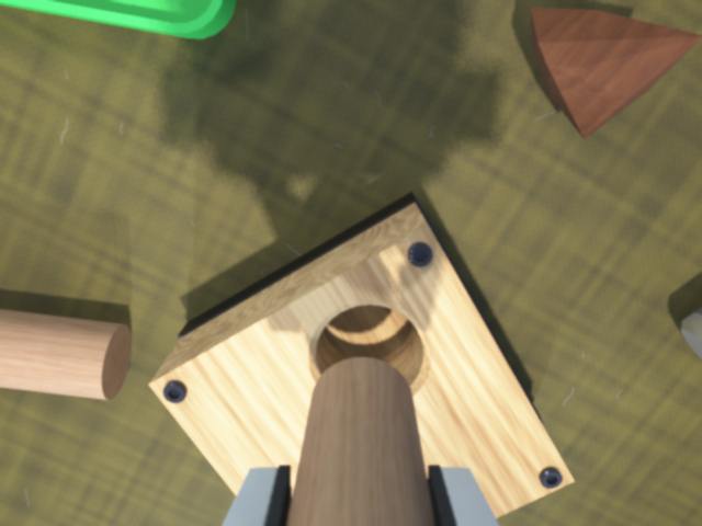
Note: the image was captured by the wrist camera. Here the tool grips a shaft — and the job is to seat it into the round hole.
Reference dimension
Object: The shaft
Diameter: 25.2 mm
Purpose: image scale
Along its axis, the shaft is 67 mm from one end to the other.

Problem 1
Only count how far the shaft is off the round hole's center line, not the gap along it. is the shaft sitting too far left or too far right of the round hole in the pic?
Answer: too far left
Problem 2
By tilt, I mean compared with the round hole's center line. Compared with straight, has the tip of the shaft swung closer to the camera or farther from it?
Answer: farther
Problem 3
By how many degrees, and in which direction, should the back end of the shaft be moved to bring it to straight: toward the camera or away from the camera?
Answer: 2°, away from the camera
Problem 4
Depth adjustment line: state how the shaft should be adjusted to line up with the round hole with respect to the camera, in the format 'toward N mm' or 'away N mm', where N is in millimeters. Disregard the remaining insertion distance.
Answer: toward 3.3 mm
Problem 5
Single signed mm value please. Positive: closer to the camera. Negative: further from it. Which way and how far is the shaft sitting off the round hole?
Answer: -3.3
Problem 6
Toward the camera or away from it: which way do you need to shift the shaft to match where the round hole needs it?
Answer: Toward
